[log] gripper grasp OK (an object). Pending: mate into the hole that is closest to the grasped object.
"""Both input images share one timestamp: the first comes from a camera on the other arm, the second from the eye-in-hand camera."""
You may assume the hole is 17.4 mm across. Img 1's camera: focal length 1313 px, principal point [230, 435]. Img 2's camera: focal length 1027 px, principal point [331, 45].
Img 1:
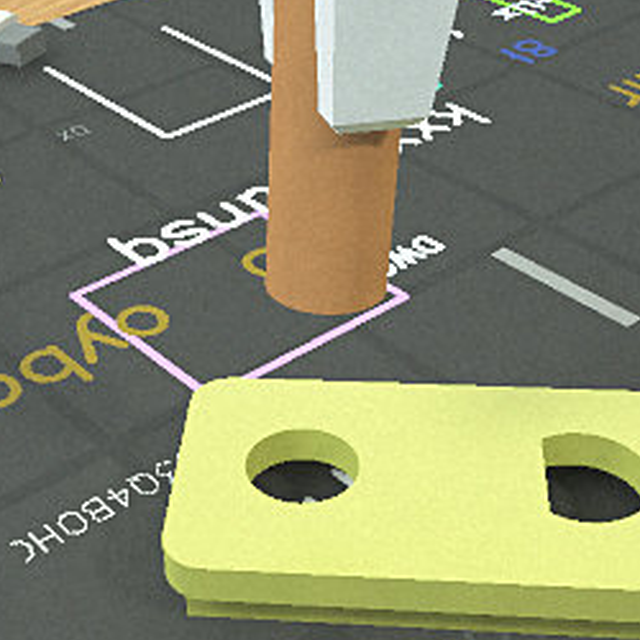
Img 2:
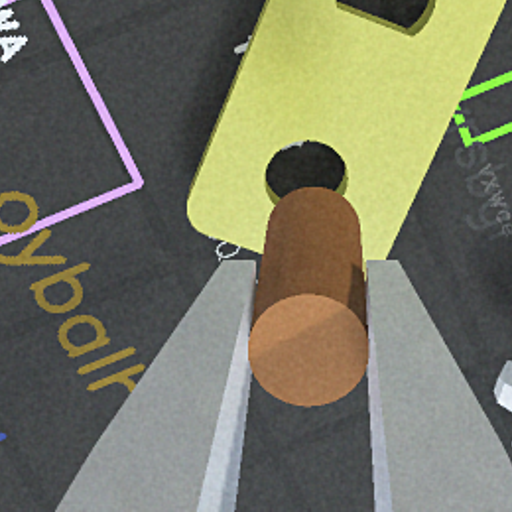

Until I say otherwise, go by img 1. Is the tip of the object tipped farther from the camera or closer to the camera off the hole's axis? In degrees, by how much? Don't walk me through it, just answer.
Closer, 6°
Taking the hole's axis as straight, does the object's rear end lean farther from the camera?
Yes
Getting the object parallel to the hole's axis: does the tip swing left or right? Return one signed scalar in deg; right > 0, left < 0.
3
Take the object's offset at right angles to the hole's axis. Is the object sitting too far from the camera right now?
Yes
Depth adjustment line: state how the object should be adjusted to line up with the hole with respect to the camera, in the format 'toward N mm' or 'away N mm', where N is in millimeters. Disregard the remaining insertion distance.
toward 1.7 mm
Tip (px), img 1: [325, 285]
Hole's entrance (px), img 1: [302, 464]
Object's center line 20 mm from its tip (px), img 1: [334, 146]
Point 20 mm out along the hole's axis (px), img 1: [301, 358]
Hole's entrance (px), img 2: [306, 179]
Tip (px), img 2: [313, 231]
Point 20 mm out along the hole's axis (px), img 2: [312, 222]
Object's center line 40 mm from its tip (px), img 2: [309, 341]
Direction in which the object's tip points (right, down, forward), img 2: [0.00, -0.21, 0.98]
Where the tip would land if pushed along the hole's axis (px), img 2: [303, 162]
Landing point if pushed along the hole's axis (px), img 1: [324, 457]
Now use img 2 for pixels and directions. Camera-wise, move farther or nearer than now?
Farther
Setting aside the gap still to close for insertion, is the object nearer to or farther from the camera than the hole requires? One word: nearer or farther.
nearer
